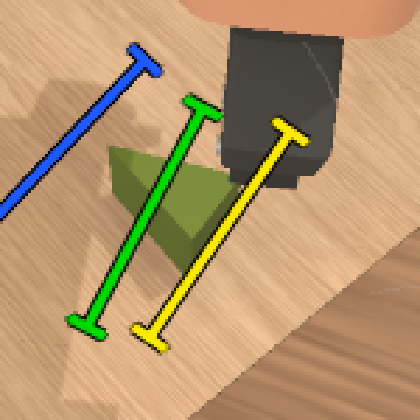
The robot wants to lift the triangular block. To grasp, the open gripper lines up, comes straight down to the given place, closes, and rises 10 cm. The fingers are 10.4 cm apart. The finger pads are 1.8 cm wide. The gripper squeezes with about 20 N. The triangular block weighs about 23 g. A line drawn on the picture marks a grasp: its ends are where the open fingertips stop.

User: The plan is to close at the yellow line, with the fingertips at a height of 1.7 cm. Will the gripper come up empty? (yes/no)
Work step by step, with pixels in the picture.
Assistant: Open fingertips: (149, 337) and (290, 132)
Way in: clear.
The fingers overlap it by 1.5 cm from their tips.
Width at the pads: 3.2 cm
Once gripped, the pads press on it head-on.
Weight: about 23 g
Center of mass: (179, 209), 1.5 cm horizontally from the middle of where it's gripped
The pads can hold that.
Answer: no
